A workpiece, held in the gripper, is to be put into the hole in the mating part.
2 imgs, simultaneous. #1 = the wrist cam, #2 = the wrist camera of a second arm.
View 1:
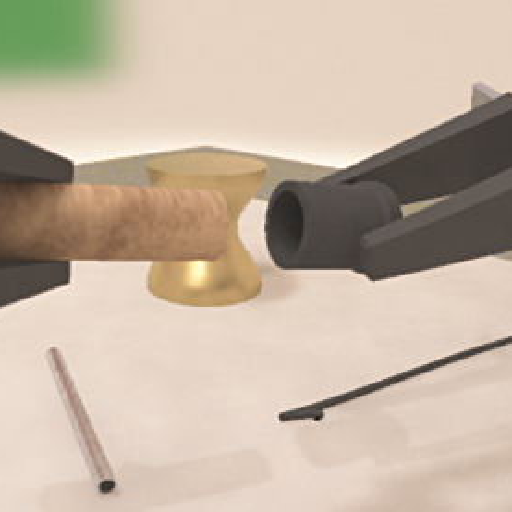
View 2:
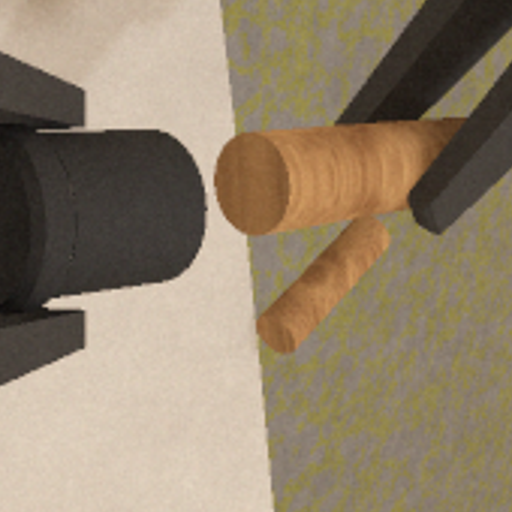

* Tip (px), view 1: x=212, y=226
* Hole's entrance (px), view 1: x=285, y=224
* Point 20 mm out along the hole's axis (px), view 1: x=227, y=222
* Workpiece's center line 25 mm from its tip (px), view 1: x=131, y=223
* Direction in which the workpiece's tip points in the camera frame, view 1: [0.96, 0.03, 0.29]
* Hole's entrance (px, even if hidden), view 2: x=152, y=206
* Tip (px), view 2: x=250, y=184
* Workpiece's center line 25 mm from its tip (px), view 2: x=330, y=174
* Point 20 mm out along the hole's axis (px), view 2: x=229, y=199
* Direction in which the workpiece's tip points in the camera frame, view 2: [-0.76, 0.11, -0.65]
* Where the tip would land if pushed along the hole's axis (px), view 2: x=153, y=191
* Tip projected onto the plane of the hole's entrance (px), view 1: x=289, y=228
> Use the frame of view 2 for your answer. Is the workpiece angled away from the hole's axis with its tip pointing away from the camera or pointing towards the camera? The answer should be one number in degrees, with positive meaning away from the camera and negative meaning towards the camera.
1.1
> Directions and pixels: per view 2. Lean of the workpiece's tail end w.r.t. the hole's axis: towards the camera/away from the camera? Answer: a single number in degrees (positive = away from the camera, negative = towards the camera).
-1.1
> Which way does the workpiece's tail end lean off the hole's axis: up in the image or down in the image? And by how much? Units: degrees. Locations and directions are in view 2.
2.2° up
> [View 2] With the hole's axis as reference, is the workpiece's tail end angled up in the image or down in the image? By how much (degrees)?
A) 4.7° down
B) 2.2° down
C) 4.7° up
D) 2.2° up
D
